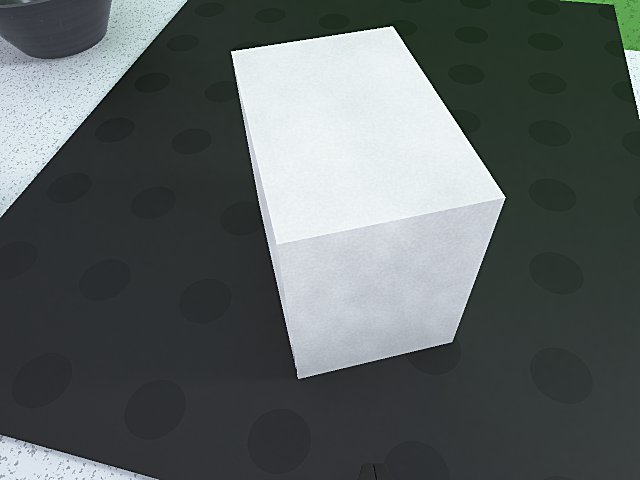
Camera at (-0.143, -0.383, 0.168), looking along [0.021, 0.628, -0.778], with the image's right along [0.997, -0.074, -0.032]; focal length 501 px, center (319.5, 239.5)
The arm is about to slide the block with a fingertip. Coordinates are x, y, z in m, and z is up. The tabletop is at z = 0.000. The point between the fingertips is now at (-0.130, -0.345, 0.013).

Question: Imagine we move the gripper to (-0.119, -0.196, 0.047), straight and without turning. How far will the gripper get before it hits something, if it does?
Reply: About 0.039 m
